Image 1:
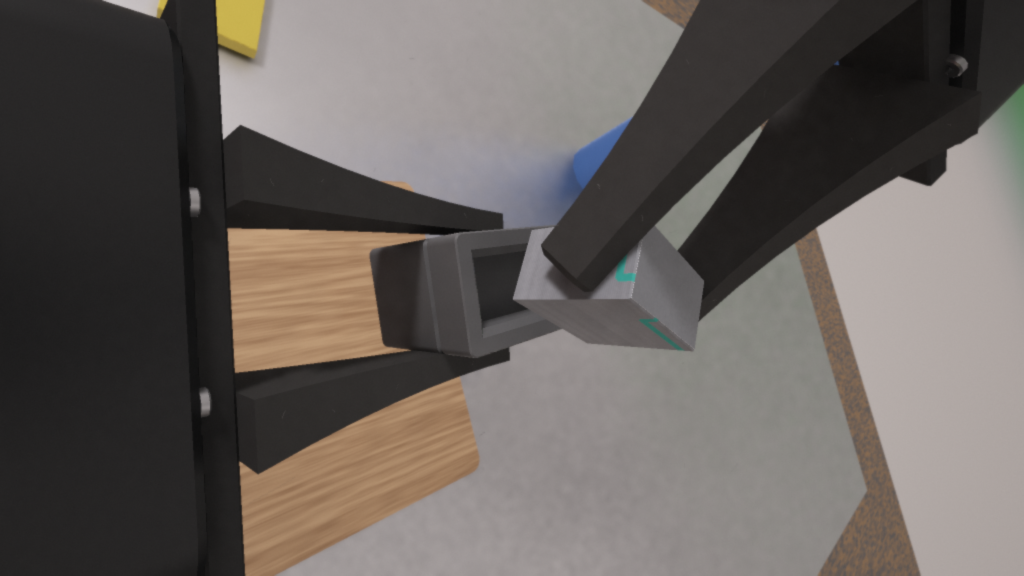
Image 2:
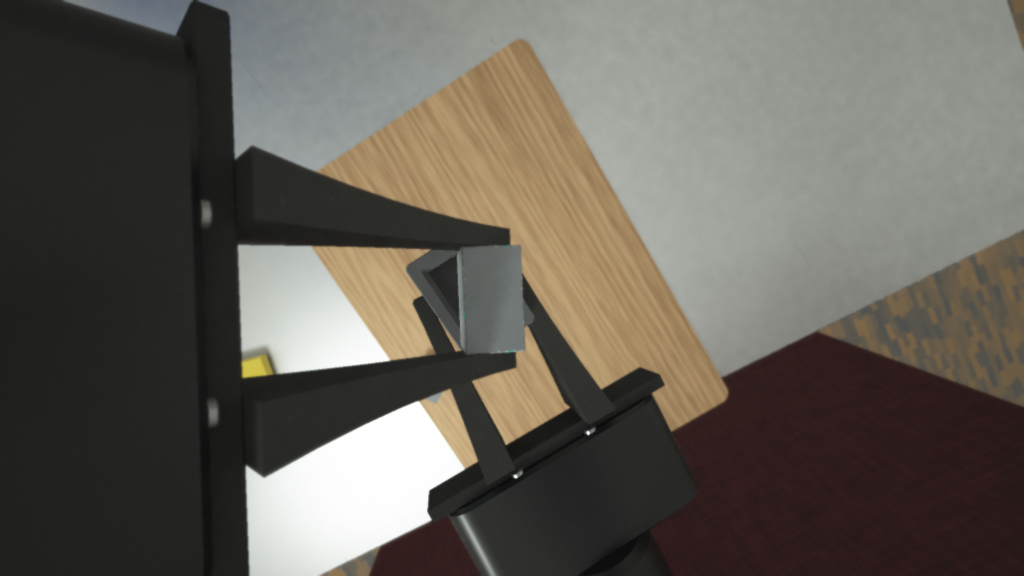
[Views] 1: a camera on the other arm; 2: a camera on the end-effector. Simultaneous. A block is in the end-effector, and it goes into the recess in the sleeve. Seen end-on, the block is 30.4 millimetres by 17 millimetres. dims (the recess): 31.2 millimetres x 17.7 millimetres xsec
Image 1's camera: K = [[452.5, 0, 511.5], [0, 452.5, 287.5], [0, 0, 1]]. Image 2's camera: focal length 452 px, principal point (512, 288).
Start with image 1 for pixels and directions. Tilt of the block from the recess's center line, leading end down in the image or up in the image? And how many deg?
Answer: Up, 0.5 deg

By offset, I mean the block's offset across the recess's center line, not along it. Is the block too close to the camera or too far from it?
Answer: Too close

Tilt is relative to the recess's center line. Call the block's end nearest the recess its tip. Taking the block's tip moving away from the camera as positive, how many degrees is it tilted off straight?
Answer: -1.7°

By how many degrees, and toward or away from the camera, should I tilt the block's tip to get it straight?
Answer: 1.7 degrees, away from the camera.

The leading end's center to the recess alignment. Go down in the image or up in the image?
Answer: Up

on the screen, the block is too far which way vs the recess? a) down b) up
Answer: a

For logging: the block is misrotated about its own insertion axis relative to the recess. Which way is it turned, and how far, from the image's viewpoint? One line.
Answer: clockwise 31.6 degrees

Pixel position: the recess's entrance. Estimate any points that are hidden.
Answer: (526, 284)

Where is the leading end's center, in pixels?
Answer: (560, 290)

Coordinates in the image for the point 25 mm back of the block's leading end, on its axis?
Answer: (657, 288)

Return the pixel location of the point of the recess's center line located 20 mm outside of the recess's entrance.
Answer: (587, 281)

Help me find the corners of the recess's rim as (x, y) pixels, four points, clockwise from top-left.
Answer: (478, 257), (558, 246), (565, 306), (487, 328)

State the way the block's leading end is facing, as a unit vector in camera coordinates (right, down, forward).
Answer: [-0.73, 0.02, 0.69]

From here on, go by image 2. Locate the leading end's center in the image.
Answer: (483, 298)

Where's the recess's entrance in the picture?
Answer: (471, 294)

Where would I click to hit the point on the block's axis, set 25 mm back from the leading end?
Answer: (492, 299)

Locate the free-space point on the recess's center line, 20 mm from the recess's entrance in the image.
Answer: (476, 295)

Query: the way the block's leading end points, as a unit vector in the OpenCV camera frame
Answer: [-0.16, 0.02, 0.99]

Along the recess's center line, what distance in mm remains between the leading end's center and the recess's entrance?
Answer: 14 mm

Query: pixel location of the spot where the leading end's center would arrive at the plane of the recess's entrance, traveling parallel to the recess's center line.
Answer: (479, 297)

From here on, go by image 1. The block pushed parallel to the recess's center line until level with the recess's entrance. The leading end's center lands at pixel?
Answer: (520, 291)

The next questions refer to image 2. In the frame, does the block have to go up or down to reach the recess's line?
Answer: It has to go up in the frame.
